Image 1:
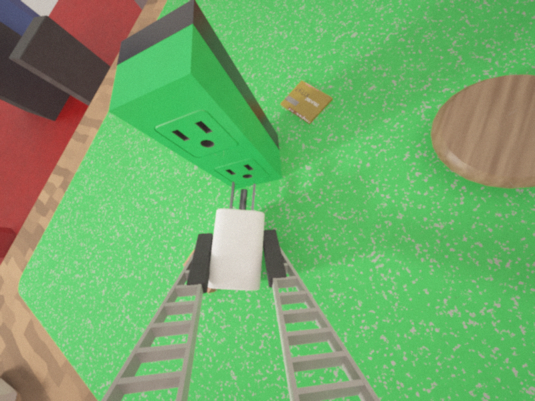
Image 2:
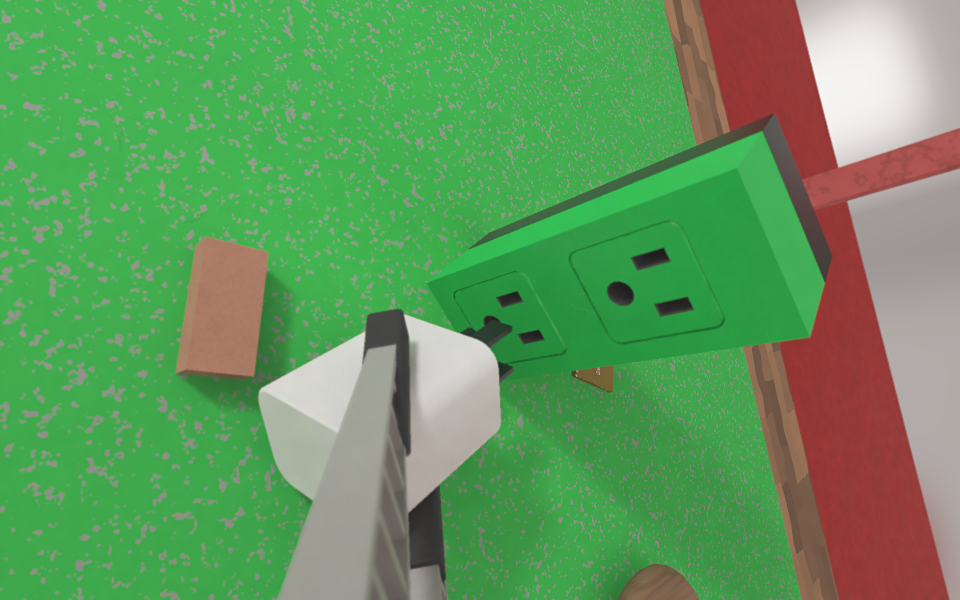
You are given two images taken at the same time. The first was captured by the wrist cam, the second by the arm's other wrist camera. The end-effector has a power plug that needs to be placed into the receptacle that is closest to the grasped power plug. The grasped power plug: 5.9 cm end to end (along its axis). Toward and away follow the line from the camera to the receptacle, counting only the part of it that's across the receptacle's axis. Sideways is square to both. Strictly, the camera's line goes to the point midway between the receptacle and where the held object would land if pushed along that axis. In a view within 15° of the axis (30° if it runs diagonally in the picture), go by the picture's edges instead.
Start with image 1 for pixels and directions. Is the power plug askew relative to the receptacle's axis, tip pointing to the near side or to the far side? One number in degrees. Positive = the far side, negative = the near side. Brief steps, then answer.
If it were straight, the power plug would be seen about 68° from end-on
It's seen about 72° from end-on
Its rear end leans 72 - 68 = 4° to the far side, so its tip points to the near side
=> -4

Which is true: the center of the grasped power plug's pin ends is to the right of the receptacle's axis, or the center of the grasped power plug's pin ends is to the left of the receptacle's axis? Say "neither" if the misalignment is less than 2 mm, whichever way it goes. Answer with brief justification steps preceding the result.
Tip at (244, 186), receptacle at (243, 173)
Gap along the axis ≈ 9.5 mm
Pushed straight in, it lands at (243, 173)
Its miss has a component of 0.2 px right
Scale that way ≈ 1.55 px/mm
Offset = 0.2 / 1.55 = 0.1 mm
=> neither

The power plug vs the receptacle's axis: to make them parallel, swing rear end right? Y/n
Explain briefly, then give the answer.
Tip at (244, 186)
50 mm back along its center line: (236, 269)
If it were straight, that would be at (247, 268)
The difference has a component of 11.5 px left
At about 1.77 px/mm, that's 11.5 / 1.77 = 6.5 mm
Its rear end leans asin(6.5 / 50) = 7° that way, so its tip points right
=> Yes

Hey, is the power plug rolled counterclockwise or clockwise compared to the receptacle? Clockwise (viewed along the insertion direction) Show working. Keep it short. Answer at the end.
Across its tip, its midline runs from (232, 185) to (255, 187)
Matched to the receptacle, that would run from (234, 187) to (254, 185)
So it's rolled about 27° clockwise
=> Clockwise
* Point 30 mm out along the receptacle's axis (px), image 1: (245, 217)
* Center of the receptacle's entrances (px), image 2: (507, 321)
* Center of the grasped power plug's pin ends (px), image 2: (489, 340)
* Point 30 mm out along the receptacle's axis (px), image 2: (446, 384)
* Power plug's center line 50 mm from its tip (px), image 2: (348, 439)
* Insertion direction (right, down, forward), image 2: [0.55, -0.50, 0.67]
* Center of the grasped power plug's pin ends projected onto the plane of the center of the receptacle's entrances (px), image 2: (507, 321)
